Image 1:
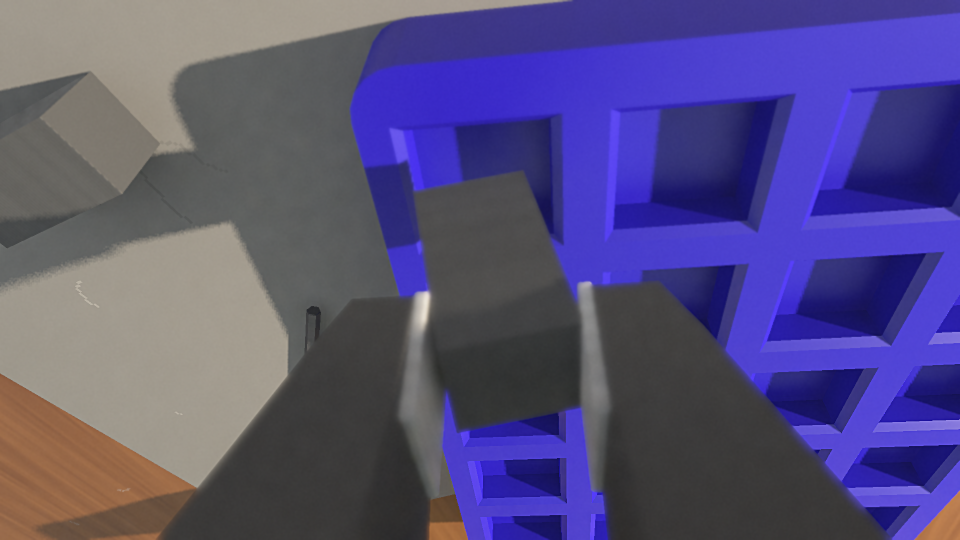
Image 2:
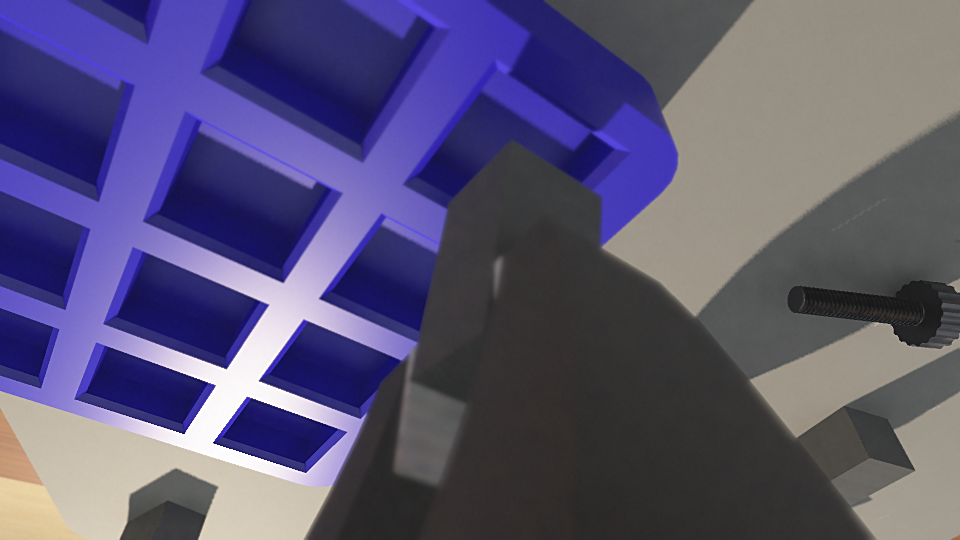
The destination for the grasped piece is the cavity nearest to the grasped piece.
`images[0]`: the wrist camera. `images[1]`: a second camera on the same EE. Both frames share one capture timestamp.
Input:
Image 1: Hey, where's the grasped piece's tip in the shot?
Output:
(474, 223)
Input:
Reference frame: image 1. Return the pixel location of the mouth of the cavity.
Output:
(483, 191)
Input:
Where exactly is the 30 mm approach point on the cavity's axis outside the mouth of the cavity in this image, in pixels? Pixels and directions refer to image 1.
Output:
(479, 333)
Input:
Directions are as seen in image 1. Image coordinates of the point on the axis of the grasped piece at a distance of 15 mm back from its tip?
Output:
(492, 293)
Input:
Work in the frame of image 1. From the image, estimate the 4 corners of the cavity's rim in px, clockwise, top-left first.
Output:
(401, 136), (551, 123), (554, 239), (426, 248)
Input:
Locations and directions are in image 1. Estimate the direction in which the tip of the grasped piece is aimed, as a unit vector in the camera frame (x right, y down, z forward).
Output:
[-0.17, -0.66, 0.73]
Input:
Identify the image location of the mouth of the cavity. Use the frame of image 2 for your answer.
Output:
(513, 168)
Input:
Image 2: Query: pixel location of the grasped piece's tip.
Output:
(522, 199)
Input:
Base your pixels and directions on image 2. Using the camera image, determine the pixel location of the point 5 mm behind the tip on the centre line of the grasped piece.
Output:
(519, 225)
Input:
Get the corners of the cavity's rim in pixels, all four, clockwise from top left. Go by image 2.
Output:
(497, 73), (617, 154), (526, 244), (415, 182)
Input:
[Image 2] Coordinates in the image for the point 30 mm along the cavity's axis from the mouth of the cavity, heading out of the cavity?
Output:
(519, 309)
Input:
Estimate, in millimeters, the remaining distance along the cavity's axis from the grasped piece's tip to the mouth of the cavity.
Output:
8.9 mm
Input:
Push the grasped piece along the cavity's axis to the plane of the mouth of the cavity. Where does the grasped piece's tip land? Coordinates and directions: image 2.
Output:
(521, 165)
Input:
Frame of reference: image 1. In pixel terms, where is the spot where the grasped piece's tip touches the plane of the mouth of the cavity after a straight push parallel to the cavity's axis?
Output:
(475, 189)
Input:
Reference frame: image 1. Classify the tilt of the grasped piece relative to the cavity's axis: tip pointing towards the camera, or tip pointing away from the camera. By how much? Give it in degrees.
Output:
1.3° away
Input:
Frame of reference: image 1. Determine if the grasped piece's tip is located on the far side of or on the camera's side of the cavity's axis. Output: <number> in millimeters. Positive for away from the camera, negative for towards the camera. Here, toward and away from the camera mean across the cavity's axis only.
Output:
-0.4
